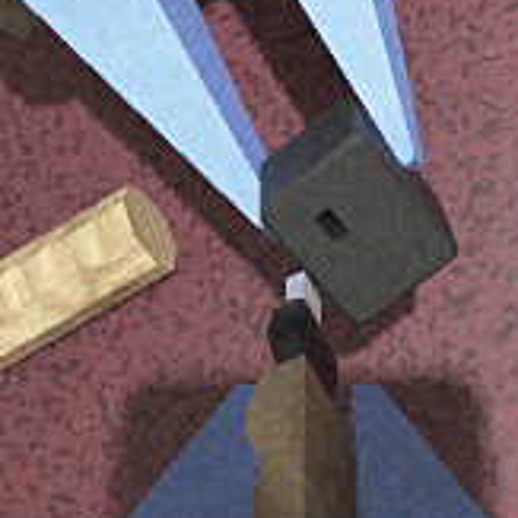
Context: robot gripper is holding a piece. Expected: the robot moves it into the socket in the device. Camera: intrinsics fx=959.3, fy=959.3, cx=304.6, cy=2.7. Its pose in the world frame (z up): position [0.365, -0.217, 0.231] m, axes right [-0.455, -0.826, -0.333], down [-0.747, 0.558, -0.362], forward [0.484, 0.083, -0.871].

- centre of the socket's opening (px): (331, 225)
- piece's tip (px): (304, 282)
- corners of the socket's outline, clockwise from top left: (314, 218), (328, 207), (349, 232), (335, 243)
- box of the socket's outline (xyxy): [314, 207, 349, 243]
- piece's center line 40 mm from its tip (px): (302, 507)
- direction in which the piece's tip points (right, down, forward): [0.00, -0.24, 0.97]
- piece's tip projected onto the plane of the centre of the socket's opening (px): (298, 214)
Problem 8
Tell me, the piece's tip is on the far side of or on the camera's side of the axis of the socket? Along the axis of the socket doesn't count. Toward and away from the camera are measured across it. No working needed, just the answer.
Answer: camera's side
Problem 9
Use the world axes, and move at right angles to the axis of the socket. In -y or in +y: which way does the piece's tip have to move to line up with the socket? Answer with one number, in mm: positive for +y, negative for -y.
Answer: -3.2
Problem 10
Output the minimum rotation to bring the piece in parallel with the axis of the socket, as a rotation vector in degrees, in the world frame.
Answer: [3, 1, 2]
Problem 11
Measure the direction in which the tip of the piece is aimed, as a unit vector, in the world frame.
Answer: [0.65, -0.06, -0.76]
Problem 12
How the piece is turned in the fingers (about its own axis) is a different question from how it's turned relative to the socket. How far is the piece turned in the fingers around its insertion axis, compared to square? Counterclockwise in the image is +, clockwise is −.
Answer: 26°
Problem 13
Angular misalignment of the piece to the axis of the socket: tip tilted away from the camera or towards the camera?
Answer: towards
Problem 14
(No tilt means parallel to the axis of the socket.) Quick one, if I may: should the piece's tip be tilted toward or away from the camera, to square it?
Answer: Away
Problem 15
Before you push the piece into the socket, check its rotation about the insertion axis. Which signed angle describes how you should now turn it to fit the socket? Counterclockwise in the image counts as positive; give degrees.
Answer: +13°
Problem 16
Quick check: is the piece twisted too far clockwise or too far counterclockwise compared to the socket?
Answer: clockwise
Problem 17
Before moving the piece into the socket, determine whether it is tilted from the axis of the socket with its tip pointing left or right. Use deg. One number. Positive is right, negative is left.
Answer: 3
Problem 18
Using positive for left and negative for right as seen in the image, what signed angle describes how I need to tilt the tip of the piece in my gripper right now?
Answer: 3°
